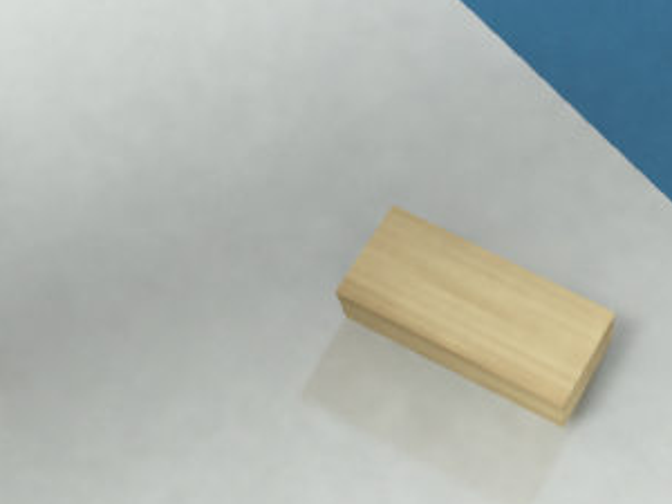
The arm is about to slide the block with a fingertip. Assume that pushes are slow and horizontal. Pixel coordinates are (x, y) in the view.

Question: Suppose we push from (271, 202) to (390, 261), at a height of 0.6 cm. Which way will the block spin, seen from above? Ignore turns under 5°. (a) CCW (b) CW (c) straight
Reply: c
